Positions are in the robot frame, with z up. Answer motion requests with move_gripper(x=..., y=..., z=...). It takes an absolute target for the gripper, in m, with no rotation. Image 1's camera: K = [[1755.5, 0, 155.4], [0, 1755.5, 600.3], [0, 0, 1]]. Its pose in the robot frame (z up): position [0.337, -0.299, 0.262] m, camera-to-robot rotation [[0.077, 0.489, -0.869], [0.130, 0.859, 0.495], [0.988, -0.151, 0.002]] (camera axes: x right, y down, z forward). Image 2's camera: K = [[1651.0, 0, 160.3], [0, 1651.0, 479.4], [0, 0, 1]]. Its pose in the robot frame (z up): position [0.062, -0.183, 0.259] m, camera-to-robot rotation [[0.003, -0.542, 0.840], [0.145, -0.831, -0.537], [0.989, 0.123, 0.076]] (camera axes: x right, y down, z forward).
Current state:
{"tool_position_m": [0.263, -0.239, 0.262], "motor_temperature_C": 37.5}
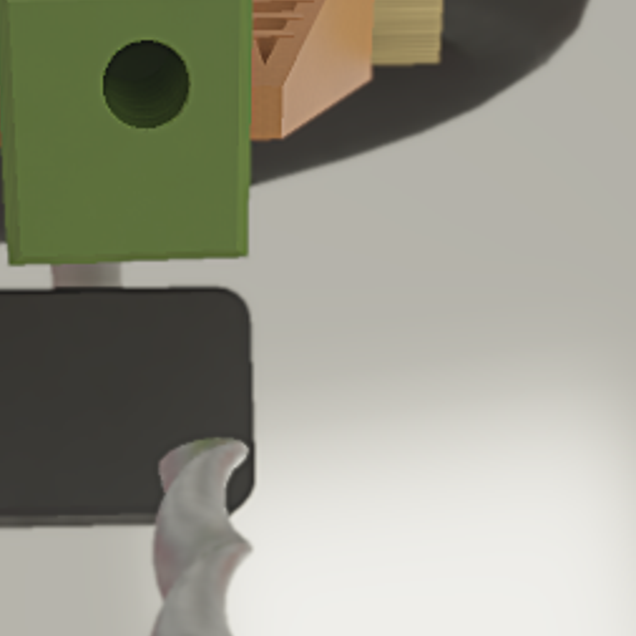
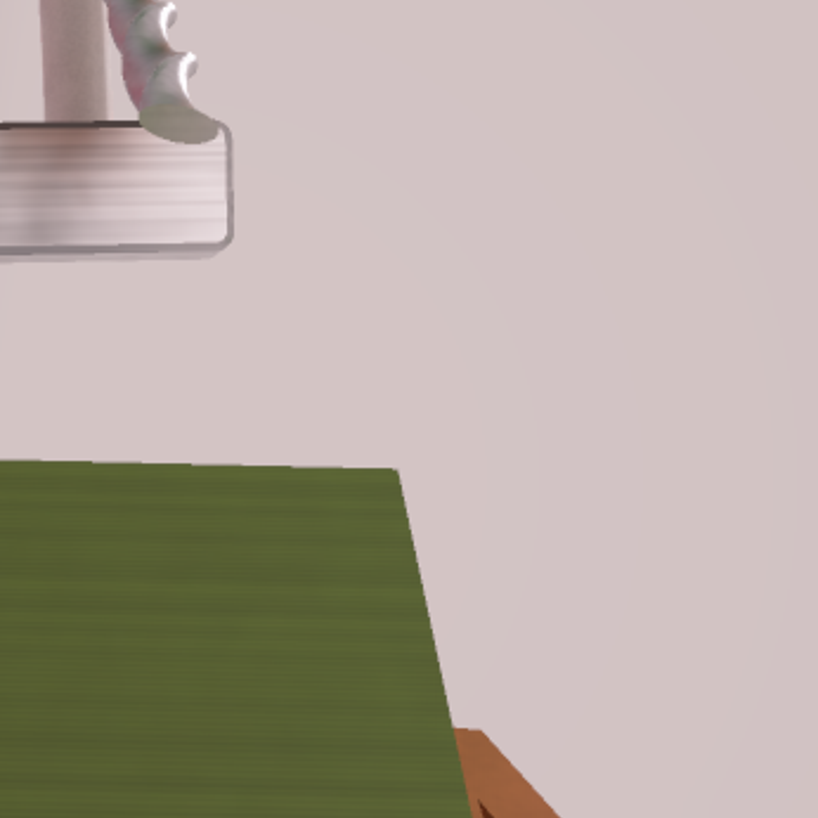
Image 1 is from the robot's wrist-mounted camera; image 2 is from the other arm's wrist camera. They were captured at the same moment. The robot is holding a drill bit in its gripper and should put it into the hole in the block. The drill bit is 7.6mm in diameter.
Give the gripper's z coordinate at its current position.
0.262
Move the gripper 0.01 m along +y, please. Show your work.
Now at [0.263, -0.239, 0.262]
Move by [0.000, 0.010, 0.000]
x: 0.263 + 0.000 = 0.263
y: -0.239 + 0.010 = -0.229
z: 0.262 + 0.000 = 0.262
So: move_gripper(x=0.263, y=-0.229, z=0.262)
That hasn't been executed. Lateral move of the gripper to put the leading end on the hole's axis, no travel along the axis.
move_gripper(x=0.263, y=-0.255, z=0.264)
